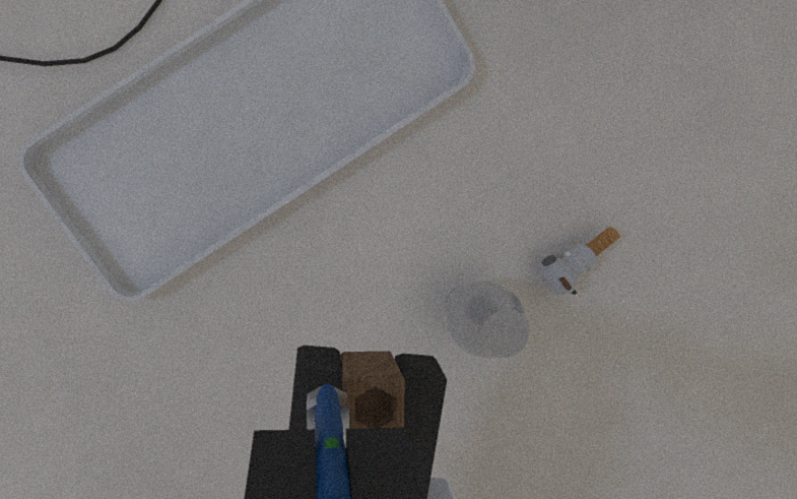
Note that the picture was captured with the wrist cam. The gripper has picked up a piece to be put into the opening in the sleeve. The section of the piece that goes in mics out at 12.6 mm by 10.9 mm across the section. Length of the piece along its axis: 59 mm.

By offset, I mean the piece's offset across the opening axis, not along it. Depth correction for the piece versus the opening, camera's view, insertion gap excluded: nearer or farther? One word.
farther
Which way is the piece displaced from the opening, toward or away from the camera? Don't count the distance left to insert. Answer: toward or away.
toward
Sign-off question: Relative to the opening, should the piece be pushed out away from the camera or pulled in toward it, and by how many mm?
Out away from the camera, 5 mm
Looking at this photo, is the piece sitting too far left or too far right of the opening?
It's sitting too far left.
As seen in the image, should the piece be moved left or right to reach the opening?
Right
